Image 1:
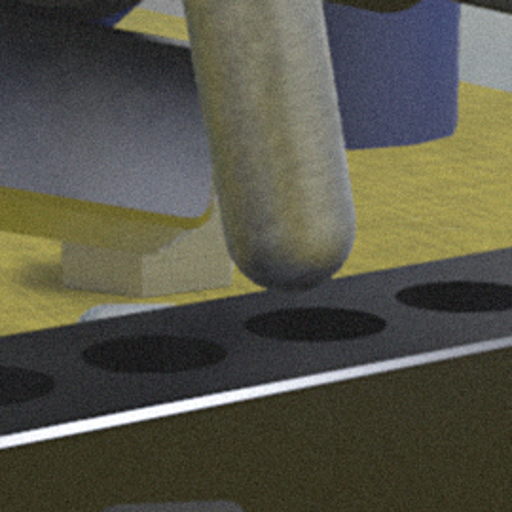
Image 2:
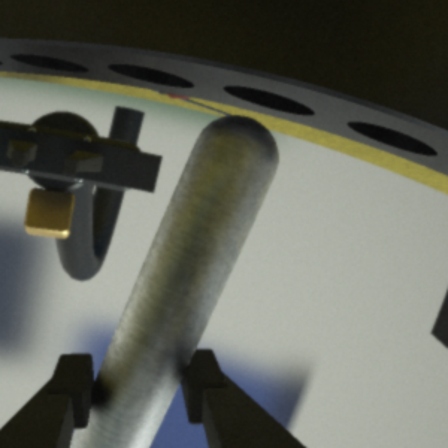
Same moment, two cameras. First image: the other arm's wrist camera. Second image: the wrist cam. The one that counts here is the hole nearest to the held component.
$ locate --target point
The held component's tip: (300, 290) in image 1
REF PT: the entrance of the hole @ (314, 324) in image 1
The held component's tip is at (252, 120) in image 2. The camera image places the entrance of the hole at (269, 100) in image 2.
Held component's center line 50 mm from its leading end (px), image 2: (142, 368)
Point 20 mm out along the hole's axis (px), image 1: (317, 153)
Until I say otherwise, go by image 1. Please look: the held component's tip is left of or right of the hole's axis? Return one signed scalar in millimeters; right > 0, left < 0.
-1.7
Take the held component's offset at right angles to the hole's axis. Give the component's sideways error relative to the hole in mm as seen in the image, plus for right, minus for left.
-1.7 mm
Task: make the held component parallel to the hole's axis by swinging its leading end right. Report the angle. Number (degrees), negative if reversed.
-10.0
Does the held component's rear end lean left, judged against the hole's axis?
Yes
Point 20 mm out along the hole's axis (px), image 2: (240, 206)
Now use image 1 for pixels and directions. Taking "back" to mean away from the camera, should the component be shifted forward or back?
back
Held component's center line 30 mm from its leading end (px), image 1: (256, 31)
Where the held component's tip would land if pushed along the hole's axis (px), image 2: (258, 97)
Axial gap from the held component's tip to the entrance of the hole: 4.3 mm
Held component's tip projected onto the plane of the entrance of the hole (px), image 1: (299, 326)
